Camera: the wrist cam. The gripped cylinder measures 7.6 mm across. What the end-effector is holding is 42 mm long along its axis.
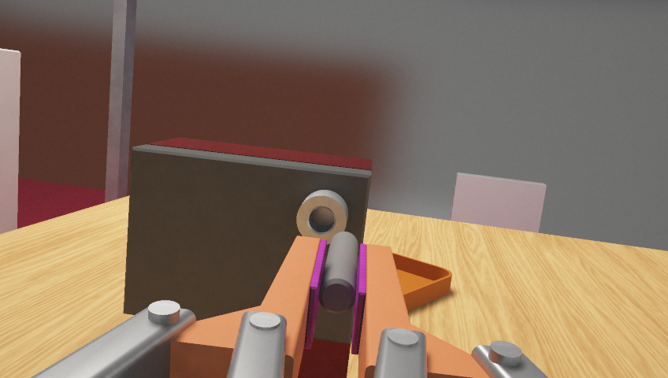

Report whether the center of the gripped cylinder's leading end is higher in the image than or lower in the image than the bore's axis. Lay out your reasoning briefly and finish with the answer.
Tip at (344, 244), bore at (321, 220)
Gap along the axis ≈ 23.4 mm
Pushed straight in, it lands at (347, 225)
Its miss has a component of 4.8 px down in the image
Scale that way ≈ 3.12 px/mm
Offset = 4.8 / 3.12 = 1.5 mm
Answer: Lower

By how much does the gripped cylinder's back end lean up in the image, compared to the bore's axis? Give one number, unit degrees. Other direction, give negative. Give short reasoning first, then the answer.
Tip at (344, 244)
30 mm back along its center line: (339, 279)
If it were straight, that would be at (337, 278)
The difference has a component of 1.2 px down in the image
At about 4.35 px/mm, that's 1.2 / 4.35 = 0.3 mm
Its back end leans asin(0.3 / 30) = 1° that way, so its tip points up in the image
Answer: -1

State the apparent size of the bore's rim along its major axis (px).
26 px

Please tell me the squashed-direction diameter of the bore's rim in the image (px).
25 px

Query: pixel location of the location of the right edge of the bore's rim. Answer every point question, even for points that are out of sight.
(334, 220)

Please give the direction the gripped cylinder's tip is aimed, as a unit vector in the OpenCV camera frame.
[0.05, -0.16, 0.99]

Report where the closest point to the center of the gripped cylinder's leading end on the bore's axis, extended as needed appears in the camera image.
(313, 238)
